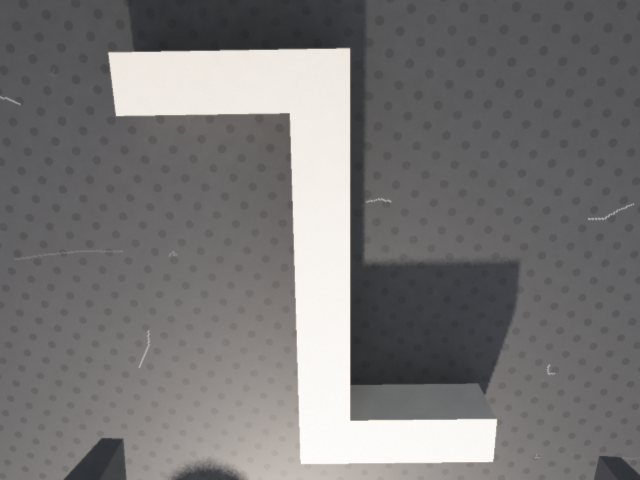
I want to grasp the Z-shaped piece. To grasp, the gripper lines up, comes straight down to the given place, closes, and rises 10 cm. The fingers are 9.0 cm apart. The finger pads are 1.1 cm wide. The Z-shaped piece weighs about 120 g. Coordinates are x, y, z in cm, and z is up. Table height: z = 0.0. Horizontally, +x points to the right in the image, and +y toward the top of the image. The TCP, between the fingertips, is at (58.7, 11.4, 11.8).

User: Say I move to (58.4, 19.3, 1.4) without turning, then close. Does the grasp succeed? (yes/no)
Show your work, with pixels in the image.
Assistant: Open fingertips: (202, 54) and (469, 65)
Their height above the table: 1.4 cm
Way in: a finger hits the Z-shaped piece at (182, 69).
Answer: no

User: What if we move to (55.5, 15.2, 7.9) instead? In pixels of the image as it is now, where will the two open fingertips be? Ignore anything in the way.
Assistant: (34, 218) and (408, 233)

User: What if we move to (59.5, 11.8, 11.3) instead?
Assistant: (174, 429) and (627, 445)
